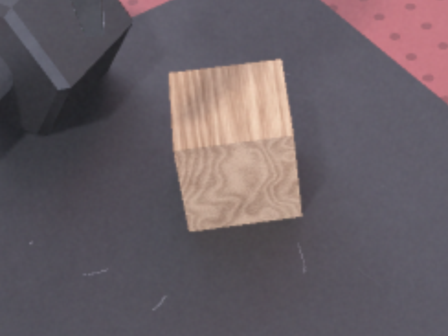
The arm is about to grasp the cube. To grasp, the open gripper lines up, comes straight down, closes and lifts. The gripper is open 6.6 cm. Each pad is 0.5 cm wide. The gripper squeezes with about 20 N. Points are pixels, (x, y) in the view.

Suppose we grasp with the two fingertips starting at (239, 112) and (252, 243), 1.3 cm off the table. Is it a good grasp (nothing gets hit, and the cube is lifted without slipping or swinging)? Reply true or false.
true
